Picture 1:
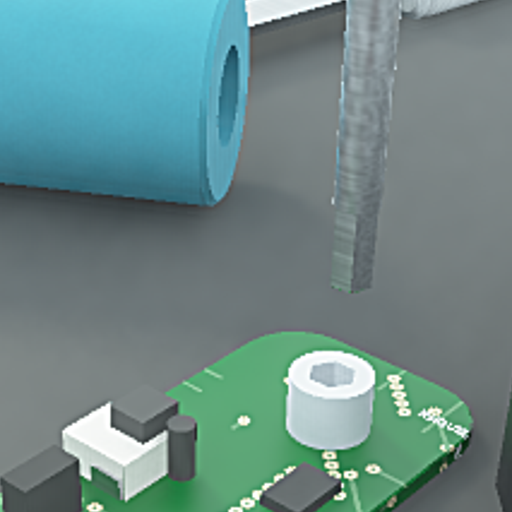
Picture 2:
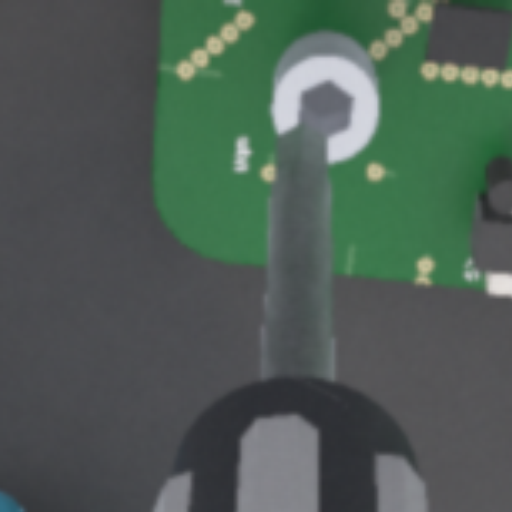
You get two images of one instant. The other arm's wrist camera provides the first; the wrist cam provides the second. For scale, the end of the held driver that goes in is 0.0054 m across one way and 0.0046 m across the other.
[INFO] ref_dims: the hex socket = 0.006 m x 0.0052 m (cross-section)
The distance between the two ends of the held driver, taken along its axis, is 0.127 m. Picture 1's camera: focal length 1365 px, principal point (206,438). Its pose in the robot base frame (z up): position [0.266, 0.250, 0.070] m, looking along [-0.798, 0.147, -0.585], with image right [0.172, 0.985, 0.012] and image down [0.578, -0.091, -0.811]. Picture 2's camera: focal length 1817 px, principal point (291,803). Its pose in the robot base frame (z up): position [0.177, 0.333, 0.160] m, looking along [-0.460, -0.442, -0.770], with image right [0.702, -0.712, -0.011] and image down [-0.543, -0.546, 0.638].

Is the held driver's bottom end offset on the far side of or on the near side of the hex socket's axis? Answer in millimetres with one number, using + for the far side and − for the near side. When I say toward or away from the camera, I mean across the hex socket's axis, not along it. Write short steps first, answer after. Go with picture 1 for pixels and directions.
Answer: Picture 1: tip at (350,283), hex socket at (332,374)
Picture 2: tip at (301,149), hex socket at (325,110)
Let g be the gap along the axis, d the offset away from picture 1's camera, and s the offset to the right in picture 1
s ≈ 1.3 mm
In picture 1 it looks 10.6 mm out along the axis: 0.84 g + 0.54 d = 10.6
In picture 2 it looks -2.2 mm across the axis (right is positive): -0.89 d - 0.46 s = -2.2
Solving: g = 11.5 mm, d = 1.8 mm
Answer: 1.8
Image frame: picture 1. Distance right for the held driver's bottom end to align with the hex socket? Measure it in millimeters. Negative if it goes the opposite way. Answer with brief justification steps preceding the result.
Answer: Tip at (350,283), hex socket at (332,374)
Gap along the axis ≈ 11.4 mm
Pushed straight in, it lands at (343,366)
Its miss has a component of 11.0 px right
Scale that way ≈ 8.42 px/mm
Offset = 11.0 / 8.42 = 1.3 mm
Answer: -1.3
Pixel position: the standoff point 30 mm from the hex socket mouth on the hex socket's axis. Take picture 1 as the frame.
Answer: (350,136)
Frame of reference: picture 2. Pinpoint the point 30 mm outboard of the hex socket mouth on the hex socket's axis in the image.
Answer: (326,232)
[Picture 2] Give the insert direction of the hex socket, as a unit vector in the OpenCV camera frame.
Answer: [0.01, -0.64, 0.77]
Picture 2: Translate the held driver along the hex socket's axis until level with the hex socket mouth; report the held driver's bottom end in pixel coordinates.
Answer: (302,107)
